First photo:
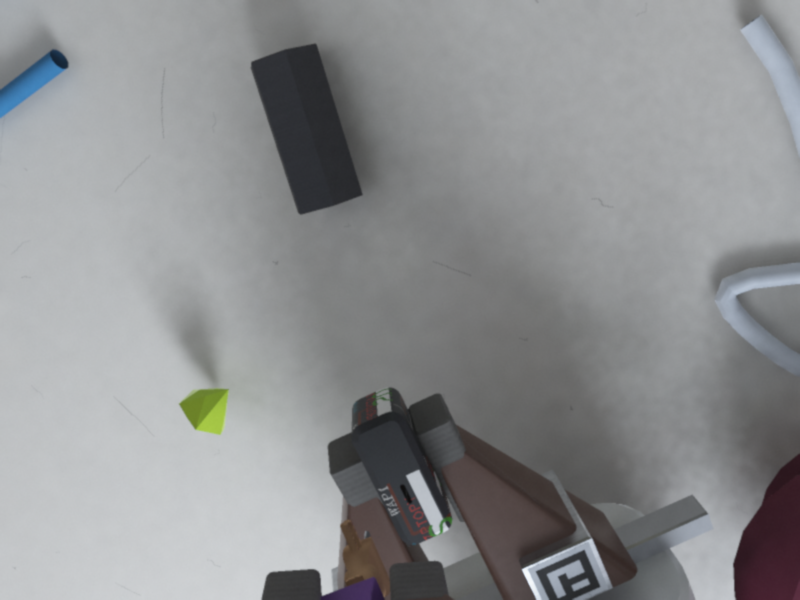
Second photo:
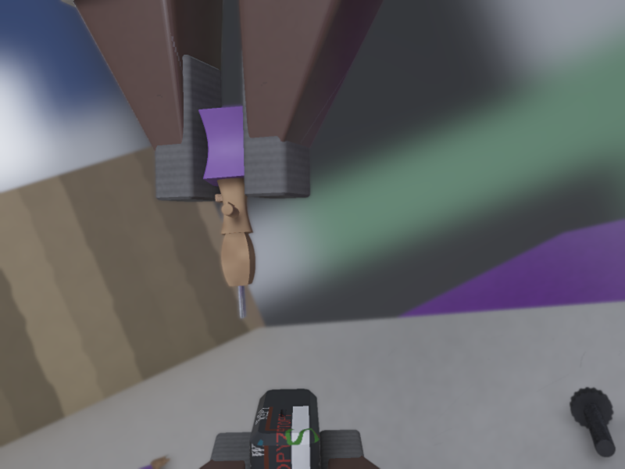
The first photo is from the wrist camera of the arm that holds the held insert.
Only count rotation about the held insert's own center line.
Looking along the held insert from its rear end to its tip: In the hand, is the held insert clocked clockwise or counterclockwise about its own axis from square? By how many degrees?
counterclockwise, 20°

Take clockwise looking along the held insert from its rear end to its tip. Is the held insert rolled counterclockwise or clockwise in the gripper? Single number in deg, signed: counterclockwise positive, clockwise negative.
20

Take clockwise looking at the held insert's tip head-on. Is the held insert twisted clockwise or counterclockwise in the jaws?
clockwise

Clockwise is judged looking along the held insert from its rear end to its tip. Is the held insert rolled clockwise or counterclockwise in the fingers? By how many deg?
counterclockwise, 20°
